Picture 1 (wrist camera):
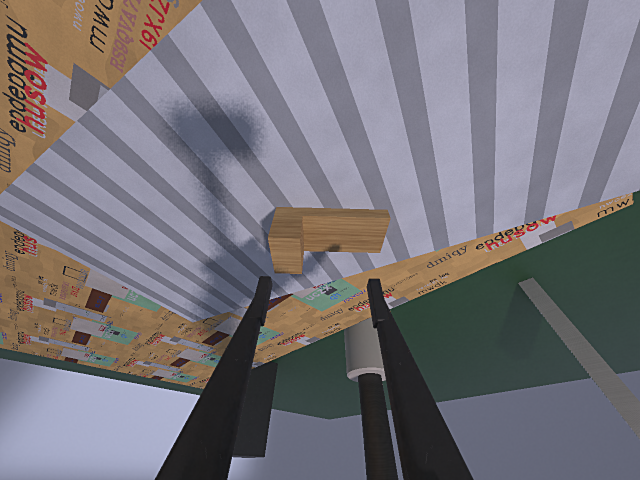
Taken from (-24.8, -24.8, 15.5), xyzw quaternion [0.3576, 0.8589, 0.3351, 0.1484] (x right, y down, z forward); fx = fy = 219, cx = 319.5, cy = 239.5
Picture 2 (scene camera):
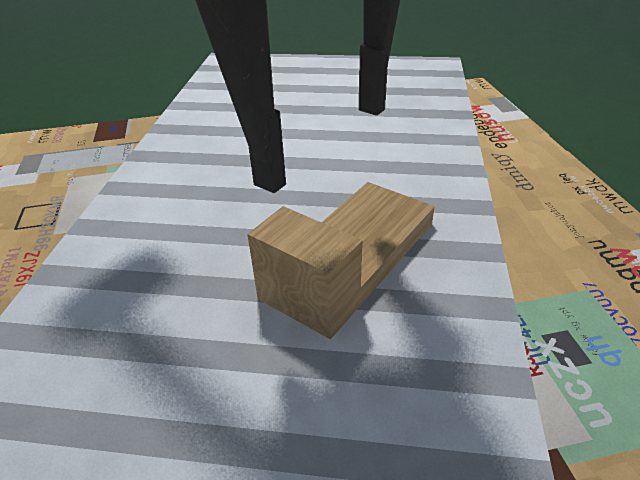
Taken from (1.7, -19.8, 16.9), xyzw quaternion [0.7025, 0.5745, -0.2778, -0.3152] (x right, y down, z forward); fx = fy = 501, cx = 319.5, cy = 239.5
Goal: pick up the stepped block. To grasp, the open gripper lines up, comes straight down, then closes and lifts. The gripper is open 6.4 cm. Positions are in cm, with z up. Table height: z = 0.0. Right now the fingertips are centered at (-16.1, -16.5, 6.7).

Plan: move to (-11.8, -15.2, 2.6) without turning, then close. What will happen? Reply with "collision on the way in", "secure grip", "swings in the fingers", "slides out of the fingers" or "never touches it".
never touches it

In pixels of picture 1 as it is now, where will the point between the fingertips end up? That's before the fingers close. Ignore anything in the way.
(297, 271)

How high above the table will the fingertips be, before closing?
2.6 cm
